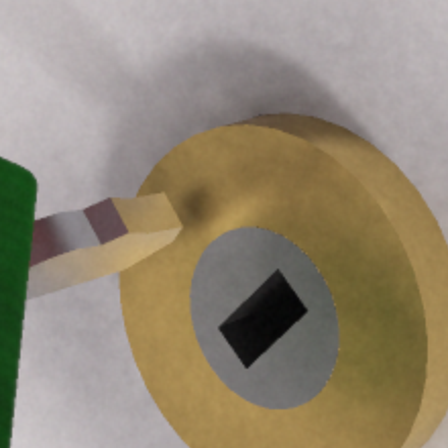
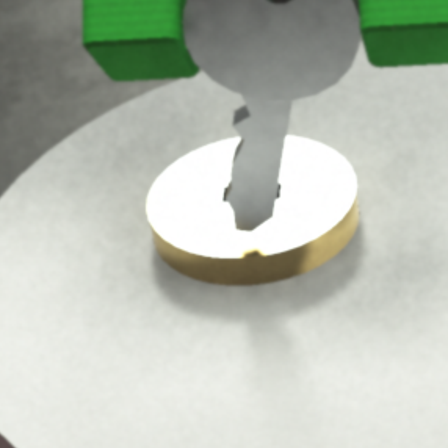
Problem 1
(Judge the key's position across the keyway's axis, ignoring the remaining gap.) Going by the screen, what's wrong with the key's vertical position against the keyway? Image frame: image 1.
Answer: It's high

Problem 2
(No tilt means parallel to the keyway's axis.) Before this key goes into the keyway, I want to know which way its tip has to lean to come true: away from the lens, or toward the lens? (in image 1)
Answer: Away from the lens

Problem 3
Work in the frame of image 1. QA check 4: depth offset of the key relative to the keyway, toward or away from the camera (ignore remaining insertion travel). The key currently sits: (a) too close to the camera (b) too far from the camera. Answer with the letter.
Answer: b

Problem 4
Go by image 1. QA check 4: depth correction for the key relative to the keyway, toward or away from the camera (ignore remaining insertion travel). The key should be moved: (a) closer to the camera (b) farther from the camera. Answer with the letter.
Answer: a
